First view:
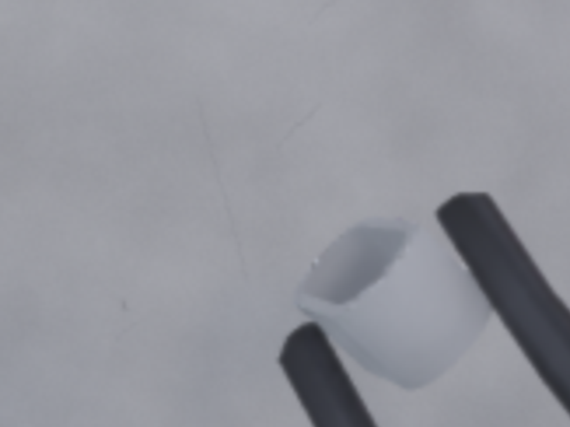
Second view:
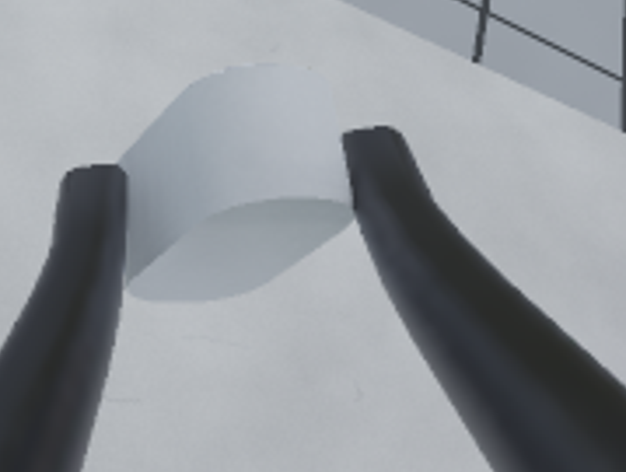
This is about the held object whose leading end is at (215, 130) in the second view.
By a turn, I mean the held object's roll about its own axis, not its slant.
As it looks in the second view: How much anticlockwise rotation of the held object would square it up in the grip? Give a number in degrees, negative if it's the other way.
29
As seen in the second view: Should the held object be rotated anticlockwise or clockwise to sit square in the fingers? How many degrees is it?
29° anticlockwise
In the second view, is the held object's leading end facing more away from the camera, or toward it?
Away
